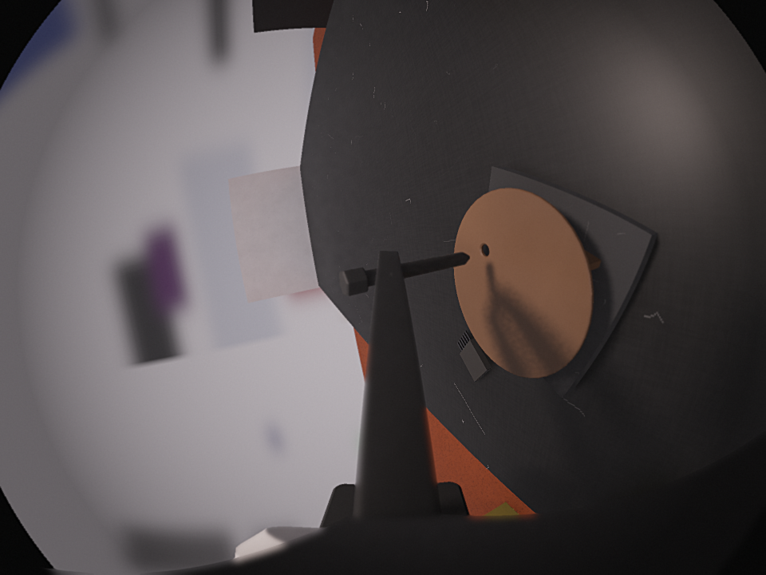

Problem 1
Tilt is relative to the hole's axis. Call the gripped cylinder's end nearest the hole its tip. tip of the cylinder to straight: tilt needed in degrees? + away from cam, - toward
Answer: -6°

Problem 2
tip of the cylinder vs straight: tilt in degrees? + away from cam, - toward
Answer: +6°

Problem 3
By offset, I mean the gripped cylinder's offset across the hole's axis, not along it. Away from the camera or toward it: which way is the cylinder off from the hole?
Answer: toward

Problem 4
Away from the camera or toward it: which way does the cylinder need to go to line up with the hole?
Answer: away

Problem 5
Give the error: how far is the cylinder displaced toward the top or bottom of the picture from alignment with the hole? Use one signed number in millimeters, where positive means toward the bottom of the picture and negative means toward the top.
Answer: +1.5 mm

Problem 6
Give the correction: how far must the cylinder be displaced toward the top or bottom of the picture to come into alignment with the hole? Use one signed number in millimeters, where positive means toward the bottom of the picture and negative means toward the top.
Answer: -1.5 mm
